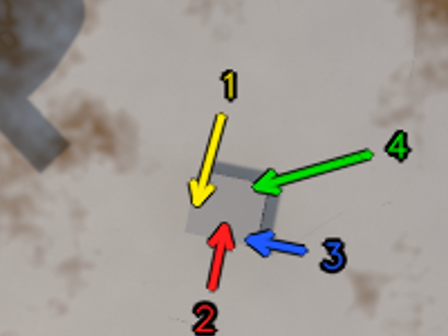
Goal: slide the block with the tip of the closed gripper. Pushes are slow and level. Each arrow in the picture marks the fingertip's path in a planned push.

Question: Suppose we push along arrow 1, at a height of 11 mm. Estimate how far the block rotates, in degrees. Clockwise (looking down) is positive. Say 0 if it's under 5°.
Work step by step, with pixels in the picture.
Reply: The push goes from (221, 116) to (197, 202).
In the picture, it goes mostly down.
The center of mass is at (228, 208).
The push's line passes left of the center of mass.
Pushing down, left of the center of mass, turns it counterclockwise.
Answer: -46
